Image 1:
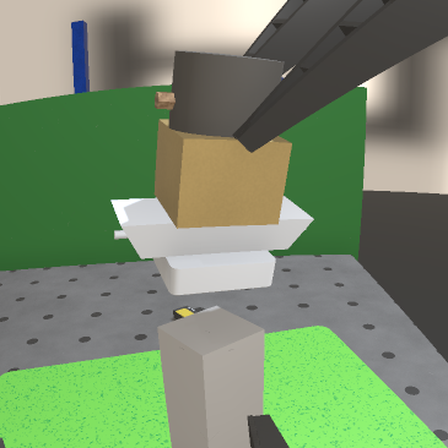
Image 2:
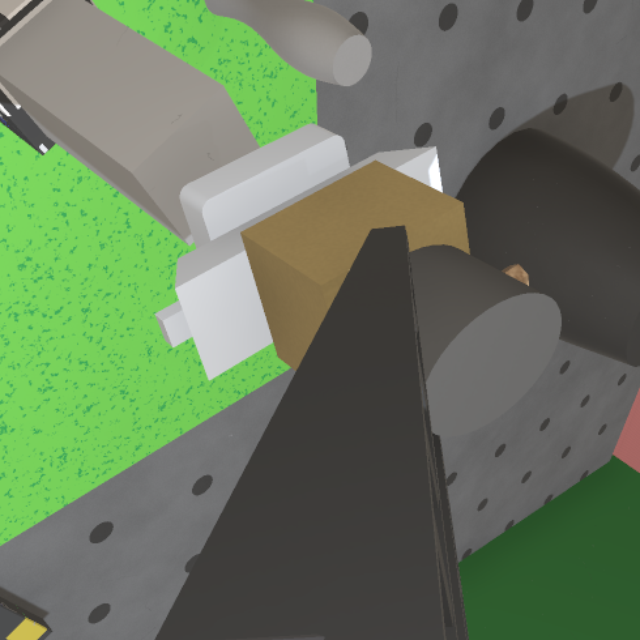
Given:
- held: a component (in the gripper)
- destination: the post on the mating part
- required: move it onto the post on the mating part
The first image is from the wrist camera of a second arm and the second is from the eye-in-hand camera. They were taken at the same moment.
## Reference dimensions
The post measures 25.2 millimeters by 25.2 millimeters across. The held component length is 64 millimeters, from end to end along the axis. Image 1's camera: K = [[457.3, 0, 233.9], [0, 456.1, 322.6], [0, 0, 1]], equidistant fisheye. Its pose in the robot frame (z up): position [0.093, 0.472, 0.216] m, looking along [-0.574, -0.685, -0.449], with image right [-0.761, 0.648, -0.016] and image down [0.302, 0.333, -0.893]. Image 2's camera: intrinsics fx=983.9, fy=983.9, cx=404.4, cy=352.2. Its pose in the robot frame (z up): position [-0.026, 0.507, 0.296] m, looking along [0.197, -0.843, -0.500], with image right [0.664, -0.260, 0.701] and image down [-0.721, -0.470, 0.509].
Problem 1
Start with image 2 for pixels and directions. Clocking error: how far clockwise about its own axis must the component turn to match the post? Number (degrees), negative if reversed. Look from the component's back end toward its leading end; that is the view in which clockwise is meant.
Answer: -19
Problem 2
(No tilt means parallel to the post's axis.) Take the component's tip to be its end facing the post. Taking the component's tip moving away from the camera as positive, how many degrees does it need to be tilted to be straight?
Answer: -11°
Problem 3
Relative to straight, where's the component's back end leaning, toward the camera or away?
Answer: It's leaning toward the camera.
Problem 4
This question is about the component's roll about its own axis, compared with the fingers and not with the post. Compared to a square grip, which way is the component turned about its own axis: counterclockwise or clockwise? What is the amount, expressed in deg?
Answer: 0°
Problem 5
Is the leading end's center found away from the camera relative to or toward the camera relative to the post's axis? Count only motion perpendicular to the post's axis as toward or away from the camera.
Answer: Away
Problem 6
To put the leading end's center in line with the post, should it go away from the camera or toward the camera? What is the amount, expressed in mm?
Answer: Toward, 1.6 mm
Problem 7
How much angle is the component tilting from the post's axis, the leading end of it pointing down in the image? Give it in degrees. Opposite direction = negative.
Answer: 2
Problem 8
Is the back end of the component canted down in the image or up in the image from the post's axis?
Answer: Up
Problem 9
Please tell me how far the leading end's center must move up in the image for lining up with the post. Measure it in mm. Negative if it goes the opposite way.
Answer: 1.9
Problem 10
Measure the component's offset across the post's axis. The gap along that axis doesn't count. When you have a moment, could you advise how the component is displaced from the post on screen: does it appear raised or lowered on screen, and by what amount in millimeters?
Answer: Lowered, 1.9 mm
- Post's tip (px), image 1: (210, 328)
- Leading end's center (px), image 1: (207, 266)
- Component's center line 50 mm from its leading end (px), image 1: (224, 106)
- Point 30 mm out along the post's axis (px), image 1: (206, 239)
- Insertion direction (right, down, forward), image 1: [0.02, 0.89, 0.45]
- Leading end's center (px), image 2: (268, 224)
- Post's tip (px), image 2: (205, 169)
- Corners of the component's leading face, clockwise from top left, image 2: (175, 188), (316, 119), (346, 254), (222, 325)
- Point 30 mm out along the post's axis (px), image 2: (300, 234)
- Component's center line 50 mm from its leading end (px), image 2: (433, 327)
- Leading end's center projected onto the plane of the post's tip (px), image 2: (205, 179)
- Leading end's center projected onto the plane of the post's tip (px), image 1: (209, 324)
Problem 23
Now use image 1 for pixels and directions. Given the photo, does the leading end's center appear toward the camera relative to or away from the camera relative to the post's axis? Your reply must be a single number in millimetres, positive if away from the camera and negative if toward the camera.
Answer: 2.5
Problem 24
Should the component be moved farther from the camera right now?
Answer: No
